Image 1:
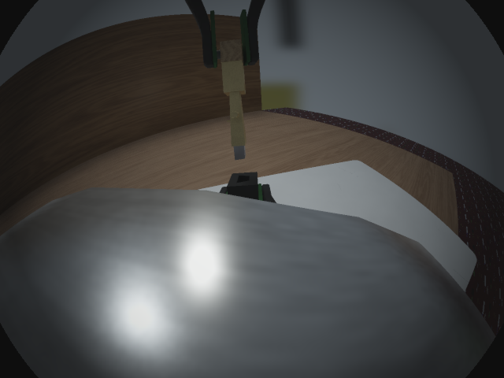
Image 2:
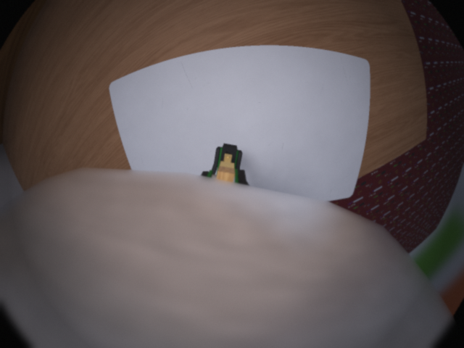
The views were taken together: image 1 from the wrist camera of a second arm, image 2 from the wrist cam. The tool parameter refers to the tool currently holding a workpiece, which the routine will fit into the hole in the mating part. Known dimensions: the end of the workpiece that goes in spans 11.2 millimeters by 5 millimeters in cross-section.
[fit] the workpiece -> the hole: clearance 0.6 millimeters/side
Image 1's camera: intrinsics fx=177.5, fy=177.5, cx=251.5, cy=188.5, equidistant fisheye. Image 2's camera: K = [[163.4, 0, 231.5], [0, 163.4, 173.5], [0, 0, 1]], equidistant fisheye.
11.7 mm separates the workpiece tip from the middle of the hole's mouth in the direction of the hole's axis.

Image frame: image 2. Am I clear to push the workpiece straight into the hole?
Yes. It's lined up and straight, so slide it straight in.
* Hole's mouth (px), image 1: (243, 178)
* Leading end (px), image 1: (240, 157)
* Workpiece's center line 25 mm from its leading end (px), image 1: (236, 110)
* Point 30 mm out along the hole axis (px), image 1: (238, 123)
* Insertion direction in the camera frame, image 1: [0.07, 0.93, 0.37]
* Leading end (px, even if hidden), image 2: (227, 159)
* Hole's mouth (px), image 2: (228, 157)
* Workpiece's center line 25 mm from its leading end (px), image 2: (226, 166)
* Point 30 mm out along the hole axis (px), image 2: (227, 164)
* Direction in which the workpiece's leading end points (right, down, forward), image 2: [0.00, -0.31, 0.95]
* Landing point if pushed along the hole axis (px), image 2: (227, 157)
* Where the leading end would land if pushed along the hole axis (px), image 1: (242, 178)

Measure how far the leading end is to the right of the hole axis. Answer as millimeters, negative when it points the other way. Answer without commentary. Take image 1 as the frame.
0
